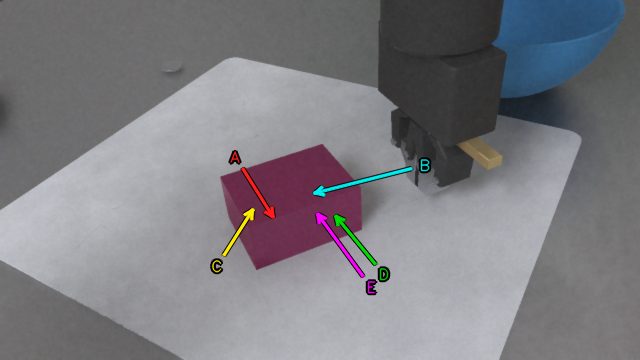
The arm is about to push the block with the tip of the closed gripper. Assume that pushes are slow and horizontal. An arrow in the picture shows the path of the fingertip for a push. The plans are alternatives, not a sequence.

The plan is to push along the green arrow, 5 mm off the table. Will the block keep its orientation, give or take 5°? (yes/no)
no

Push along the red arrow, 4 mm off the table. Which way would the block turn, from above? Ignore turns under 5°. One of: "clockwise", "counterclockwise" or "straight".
counterclockwise
